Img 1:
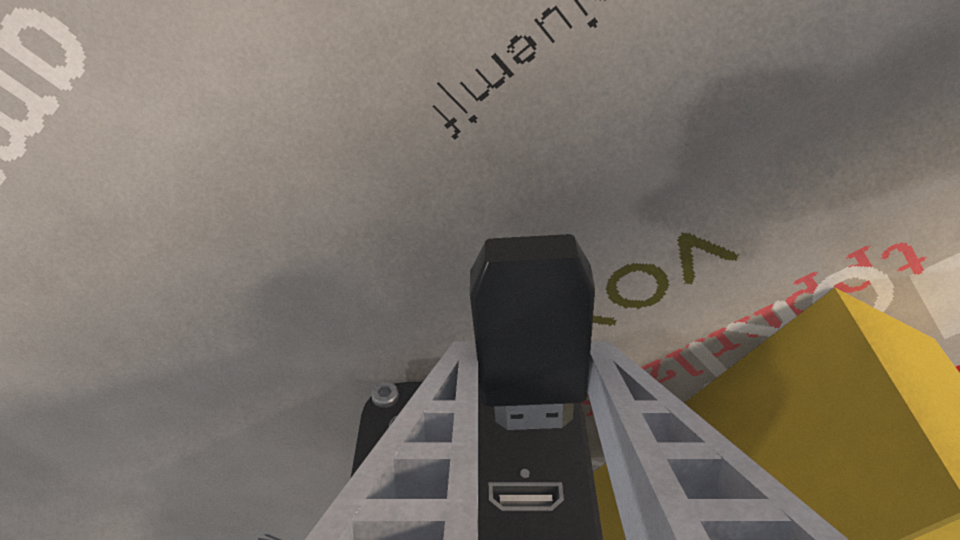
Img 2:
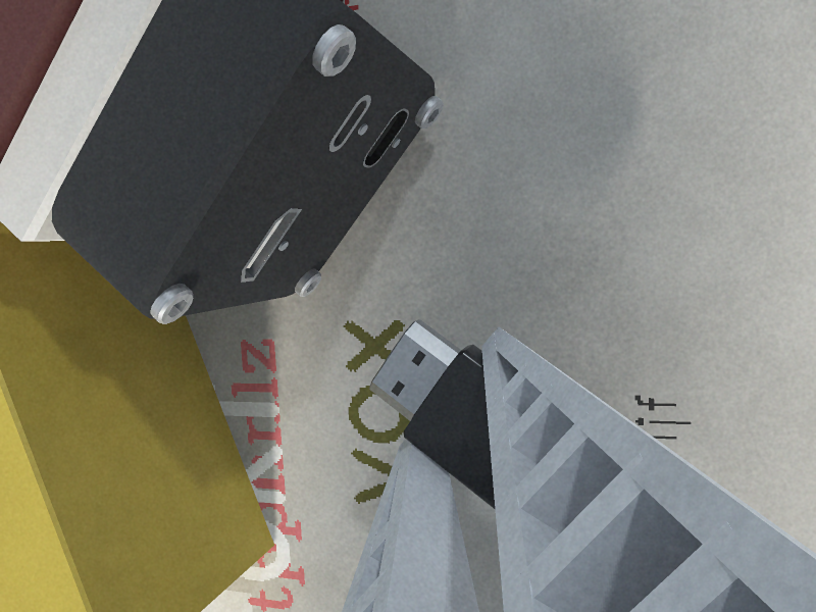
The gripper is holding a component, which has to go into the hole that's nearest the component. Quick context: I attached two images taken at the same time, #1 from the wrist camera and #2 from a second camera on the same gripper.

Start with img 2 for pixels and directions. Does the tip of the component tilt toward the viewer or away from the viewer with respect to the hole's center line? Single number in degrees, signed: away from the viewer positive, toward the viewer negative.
1

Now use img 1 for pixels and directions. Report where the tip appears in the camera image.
(534, 419)

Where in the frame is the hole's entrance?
(526, 496)

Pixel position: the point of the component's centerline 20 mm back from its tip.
(532, 346)

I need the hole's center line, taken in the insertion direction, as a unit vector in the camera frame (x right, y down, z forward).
[0.00, 0.74, 0.67]

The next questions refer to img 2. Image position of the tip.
(391, 354)

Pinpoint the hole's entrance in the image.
(267, 245)

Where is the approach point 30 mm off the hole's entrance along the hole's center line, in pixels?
(399, 361)

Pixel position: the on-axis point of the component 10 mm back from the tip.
(440, 392)

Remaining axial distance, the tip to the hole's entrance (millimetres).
28.3 mm

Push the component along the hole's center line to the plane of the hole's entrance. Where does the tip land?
(267, 245)

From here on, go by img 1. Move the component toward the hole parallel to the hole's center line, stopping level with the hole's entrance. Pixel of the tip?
(526, 496)
